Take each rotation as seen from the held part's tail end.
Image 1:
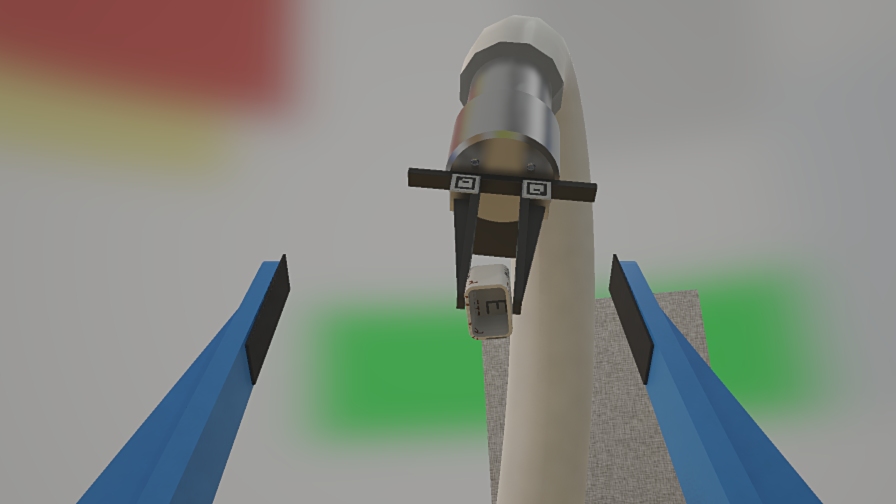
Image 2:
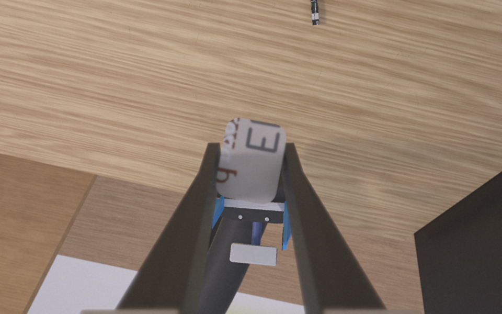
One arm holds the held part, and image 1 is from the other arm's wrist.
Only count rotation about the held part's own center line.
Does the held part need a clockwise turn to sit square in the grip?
no
